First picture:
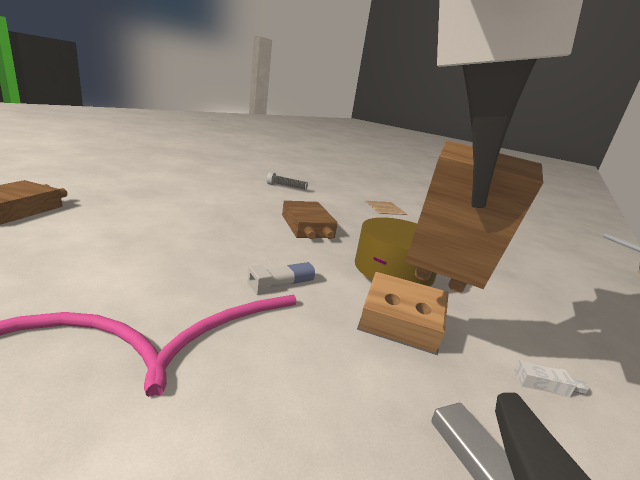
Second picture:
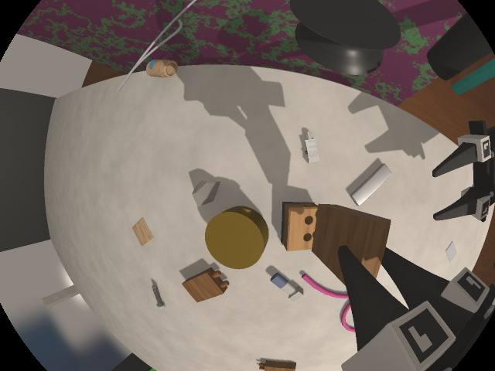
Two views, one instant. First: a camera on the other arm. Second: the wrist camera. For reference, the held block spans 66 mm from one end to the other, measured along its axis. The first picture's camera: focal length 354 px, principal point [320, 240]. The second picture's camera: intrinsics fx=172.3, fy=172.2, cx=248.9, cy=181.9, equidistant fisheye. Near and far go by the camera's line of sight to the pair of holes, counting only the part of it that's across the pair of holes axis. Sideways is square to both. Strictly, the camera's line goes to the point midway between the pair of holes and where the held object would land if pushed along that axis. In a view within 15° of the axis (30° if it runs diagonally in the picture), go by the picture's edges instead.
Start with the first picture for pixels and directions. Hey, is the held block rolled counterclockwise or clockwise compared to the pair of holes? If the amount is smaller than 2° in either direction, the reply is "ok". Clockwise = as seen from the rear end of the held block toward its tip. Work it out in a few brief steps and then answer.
Across its tip, its midline runs from [414, 273] to [463, 290]
Matched to the pair of holes, that would run from [414, 274] to [463, 288]
So it's rolled about 4° clockwise
Answer: clockwise
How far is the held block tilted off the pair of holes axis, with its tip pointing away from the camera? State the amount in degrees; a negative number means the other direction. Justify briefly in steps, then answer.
Tip at [438, 281]
30 mm back along its center line: [458, 234]
If it were straight, that would be at [456, 232]
The difference has a component of 1.6 px towards the camera
At about 1.25 px/mm, that's 1.6 / 1.25 = 1.3 mm
Its rear end leans asin(1.3 / 30) = 2° that way, so its tip points away from the camera
Answer: 2
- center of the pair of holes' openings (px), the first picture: [408, 303]
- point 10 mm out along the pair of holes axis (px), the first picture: [412, 290]
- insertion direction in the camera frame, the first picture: [-0.06, 0.79, 0.61]
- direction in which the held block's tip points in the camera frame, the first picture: [-0.07, 0.75, 0.65]
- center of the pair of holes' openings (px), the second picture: [308, 228]
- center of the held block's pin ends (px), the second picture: [317, 224]
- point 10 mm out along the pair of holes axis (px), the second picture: [312, 232]
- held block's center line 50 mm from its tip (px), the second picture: [355, 246]
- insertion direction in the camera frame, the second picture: [0.00, -0.06, 1.00]
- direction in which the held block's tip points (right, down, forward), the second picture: [-0.05, -0.02, 1.00]
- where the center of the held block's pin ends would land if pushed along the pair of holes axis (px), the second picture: [309, 217]
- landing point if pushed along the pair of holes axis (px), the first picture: [428, 309]
